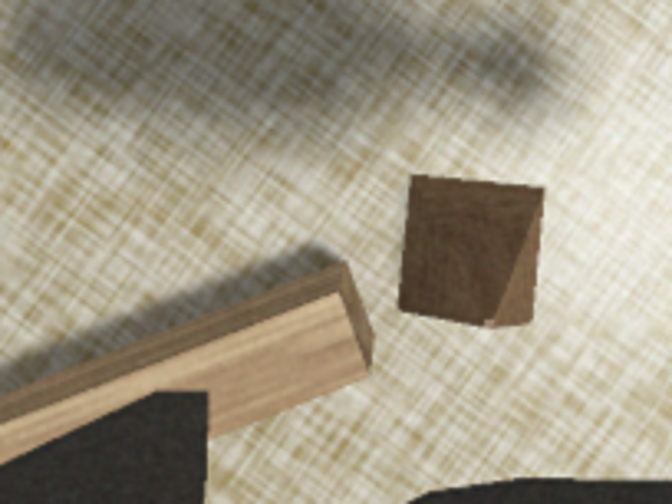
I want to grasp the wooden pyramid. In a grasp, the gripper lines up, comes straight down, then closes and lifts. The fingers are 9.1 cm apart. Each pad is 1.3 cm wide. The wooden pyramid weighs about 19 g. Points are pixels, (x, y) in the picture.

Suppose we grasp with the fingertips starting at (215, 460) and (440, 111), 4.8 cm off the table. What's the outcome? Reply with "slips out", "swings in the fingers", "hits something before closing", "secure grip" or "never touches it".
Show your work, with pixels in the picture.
Way in: clear.
Between the pads: nothing. They close 1.7 cm to the side of it.
Answer: never touches it
